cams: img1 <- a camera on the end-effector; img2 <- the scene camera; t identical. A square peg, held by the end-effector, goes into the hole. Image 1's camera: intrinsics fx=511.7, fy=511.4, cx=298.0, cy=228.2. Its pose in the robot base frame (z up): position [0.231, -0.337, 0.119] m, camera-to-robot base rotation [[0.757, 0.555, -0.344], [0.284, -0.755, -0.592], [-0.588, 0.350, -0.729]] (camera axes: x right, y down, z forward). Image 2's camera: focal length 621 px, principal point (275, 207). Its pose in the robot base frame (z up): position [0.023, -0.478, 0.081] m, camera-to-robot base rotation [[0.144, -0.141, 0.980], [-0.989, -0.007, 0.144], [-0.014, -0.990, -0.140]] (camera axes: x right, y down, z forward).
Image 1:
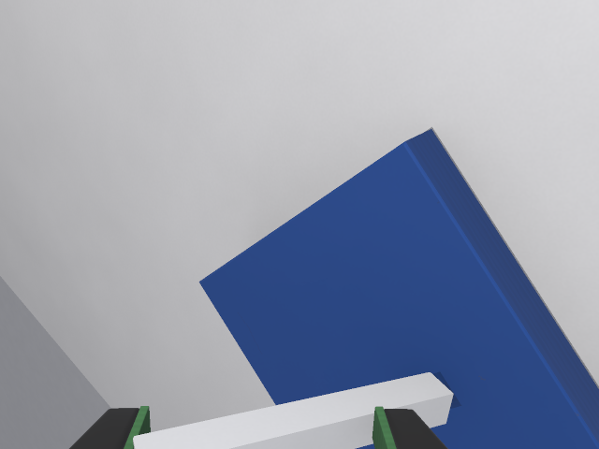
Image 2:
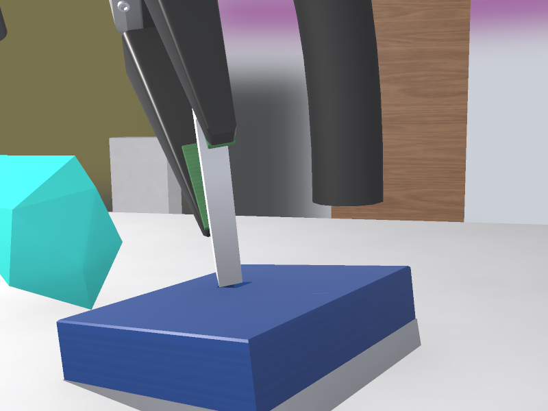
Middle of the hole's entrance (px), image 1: (434, 393)
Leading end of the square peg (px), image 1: (438, 397)
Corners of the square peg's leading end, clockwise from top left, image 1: (431, 371), (454, 393), (447, 423), (424, 400)
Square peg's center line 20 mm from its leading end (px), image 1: (367, 414)
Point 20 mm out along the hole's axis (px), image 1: (406, 446)
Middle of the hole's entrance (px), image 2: (234, 284)
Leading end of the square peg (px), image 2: (229, 277)
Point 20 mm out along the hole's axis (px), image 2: (228, 229)
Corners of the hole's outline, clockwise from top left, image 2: (216, 287), (233, 281), (253, 282), (236, 287)
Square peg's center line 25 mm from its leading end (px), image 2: (222, 224)
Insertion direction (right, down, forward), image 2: [0.11, 0.99, 0.07]
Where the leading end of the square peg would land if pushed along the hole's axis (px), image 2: (229, 284)
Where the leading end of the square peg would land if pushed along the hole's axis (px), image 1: (442, 390)
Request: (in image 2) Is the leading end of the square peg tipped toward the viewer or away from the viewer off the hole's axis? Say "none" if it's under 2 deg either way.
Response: Away
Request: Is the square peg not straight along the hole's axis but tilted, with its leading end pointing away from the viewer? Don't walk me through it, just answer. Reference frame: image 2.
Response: Yes
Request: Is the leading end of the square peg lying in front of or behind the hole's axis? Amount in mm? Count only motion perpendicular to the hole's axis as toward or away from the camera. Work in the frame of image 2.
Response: 1.5 mm behind
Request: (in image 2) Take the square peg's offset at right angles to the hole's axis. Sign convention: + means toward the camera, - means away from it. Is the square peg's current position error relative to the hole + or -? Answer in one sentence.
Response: The error is -.
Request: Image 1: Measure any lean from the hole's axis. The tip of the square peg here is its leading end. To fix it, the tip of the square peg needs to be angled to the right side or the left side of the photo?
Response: It needs to be angled to the left side.
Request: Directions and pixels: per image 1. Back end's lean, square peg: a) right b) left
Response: b
